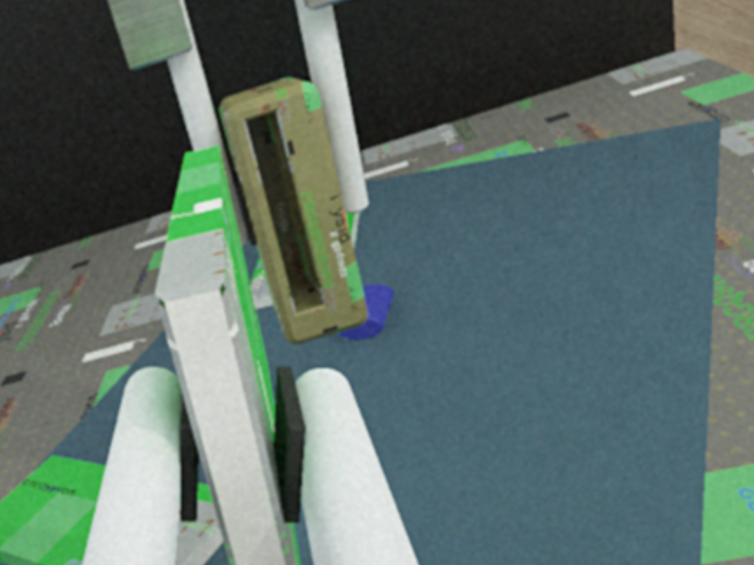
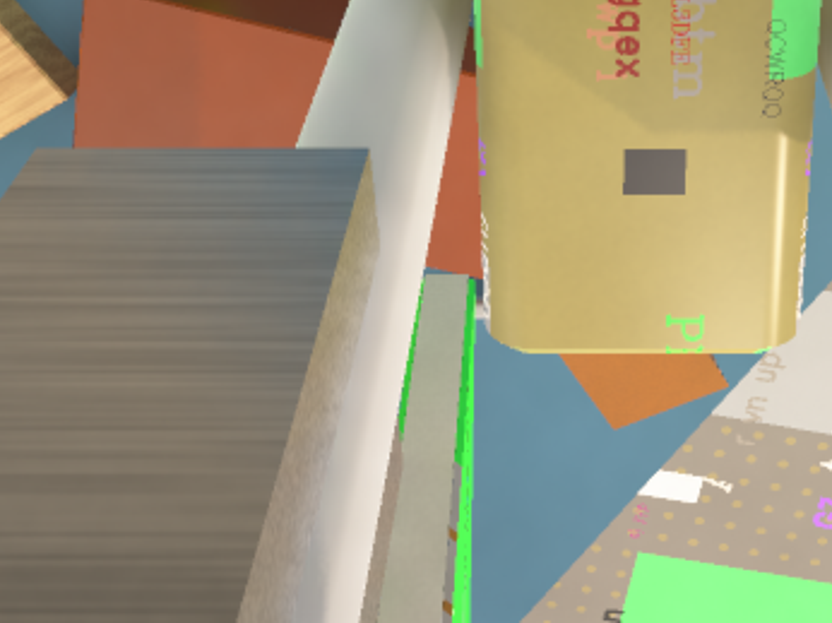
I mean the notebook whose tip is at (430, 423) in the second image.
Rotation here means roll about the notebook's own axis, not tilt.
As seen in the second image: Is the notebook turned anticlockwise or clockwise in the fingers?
clockwise
